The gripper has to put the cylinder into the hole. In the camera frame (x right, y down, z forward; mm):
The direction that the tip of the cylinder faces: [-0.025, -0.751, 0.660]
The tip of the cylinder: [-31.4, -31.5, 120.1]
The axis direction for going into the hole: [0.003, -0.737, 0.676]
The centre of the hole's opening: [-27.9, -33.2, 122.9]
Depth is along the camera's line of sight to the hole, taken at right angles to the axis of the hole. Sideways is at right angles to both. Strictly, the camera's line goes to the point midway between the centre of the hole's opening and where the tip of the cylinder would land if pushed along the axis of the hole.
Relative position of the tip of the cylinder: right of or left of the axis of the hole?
left

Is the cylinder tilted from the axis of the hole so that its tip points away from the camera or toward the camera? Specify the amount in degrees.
0°

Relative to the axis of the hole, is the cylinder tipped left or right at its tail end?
right
